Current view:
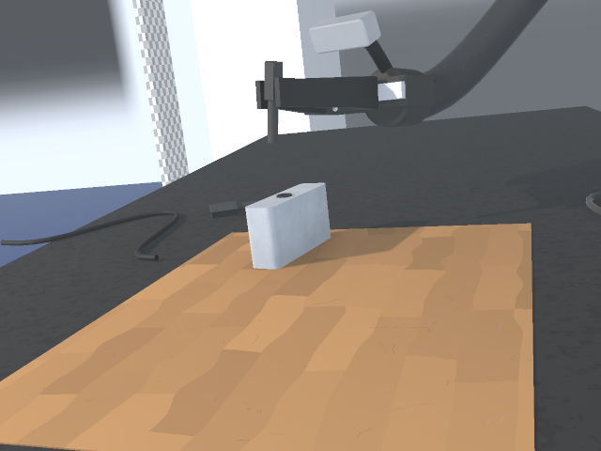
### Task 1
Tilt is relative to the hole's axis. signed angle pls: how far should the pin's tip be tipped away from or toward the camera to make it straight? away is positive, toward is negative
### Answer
-7°
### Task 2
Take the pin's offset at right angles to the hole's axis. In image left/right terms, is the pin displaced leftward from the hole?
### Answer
Yes
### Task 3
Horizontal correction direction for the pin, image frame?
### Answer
right
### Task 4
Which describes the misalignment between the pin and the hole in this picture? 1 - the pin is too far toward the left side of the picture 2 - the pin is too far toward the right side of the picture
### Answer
1
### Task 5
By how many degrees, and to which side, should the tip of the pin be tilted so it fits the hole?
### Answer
8° to the right
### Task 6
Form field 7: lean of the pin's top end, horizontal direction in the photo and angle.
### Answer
Right, 8°
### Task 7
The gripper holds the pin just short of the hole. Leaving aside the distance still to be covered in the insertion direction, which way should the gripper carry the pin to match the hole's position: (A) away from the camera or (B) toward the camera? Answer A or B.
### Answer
B
